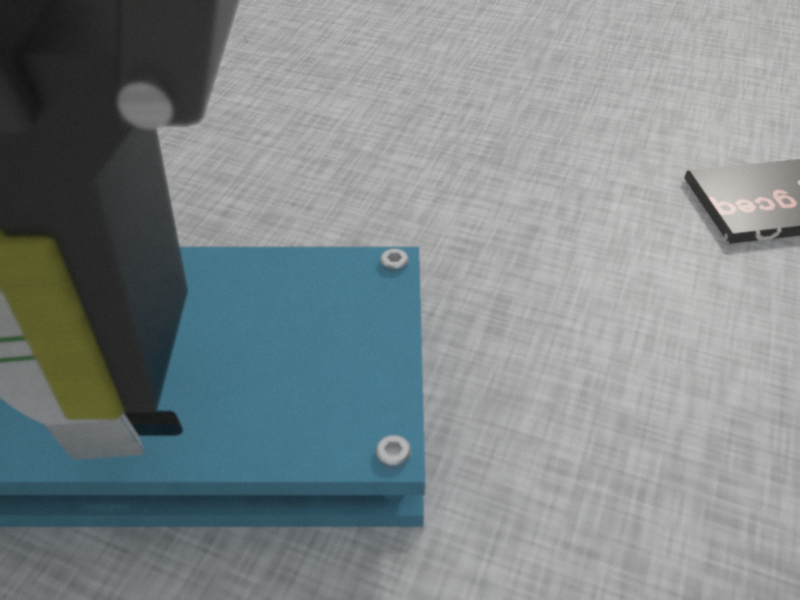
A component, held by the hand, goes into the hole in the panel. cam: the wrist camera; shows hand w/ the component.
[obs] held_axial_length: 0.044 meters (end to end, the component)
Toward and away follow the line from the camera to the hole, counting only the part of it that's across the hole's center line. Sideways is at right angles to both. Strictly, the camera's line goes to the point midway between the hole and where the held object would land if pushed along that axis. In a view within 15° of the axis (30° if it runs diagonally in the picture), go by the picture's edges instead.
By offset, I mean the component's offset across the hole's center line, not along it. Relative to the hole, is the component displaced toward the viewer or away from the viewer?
Toward the viewer
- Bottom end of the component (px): (111,447)
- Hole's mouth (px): (146,423)
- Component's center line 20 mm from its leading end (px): (59,375)
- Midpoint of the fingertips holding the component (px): (31,345)
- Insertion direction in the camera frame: [0.00, 0.70, 0.71]
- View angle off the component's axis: 42°
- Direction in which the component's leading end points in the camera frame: [0.13, 0.67, 0.73]
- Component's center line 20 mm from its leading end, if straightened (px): (77,372)
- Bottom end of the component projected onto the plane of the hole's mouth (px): (119,464)
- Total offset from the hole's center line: 9.1 mm
